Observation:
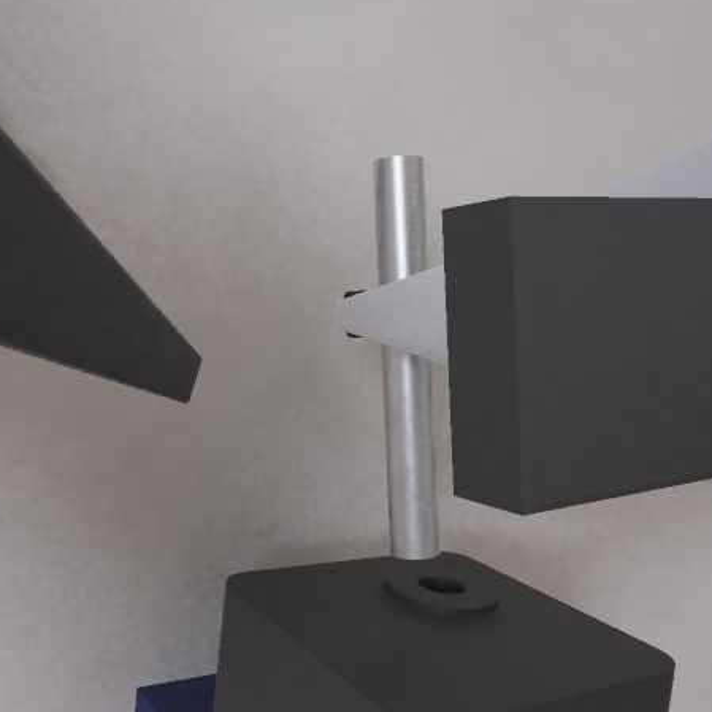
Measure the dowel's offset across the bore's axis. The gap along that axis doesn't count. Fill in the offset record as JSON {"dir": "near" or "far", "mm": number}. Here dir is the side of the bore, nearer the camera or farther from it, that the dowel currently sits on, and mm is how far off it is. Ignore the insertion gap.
{"dir": "near", "mm": 18.4}
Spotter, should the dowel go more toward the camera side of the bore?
No
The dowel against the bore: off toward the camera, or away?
toward the camera
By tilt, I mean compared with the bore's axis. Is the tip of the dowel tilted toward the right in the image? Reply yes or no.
yes
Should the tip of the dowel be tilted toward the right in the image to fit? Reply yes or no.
no
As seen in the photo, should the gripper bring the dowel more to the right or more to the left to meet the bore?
It should bring it more to the right.
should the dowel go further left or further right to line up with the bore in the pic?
further right
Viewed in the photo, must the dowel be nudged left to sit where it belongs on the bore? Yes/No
No
